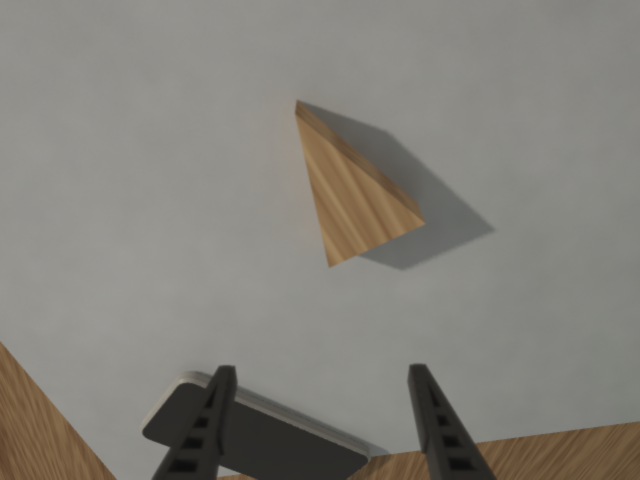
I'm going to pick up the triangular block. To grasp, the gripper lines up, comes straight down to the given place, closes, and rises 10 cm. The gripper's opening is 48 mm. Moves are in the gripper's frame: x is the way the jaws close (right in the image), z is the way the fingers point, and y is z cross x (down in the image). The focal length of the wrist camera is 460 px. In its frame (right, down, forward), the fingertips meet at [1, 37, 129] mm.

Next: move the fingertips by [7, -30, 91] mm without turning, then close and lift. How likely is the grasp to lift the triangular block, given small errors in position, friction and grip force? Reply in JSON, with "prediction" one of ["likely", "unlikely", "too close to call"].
{"prediction": "likely"}
